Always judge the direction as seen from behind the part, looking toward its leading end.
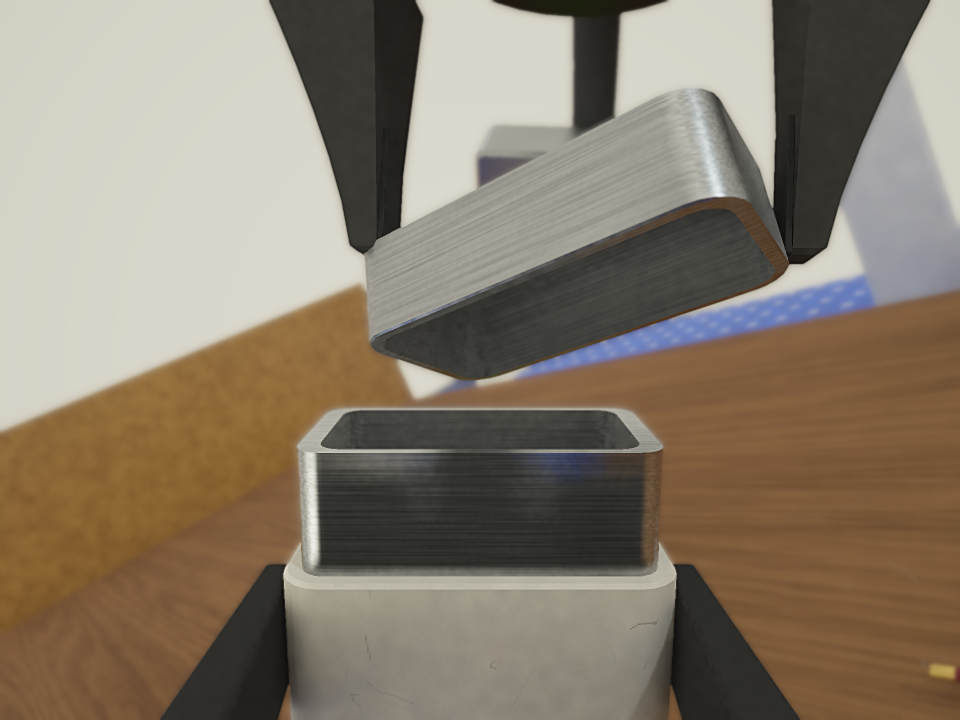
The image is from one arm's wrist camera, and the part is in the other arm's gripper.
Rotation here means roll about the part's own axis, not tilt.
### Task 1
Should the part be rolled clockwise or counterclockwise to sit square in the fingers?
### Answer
counterclockwise
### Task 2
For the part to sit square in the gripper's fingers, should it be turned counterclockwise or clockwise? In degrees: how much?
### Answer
counterclockwise, 25 degrees
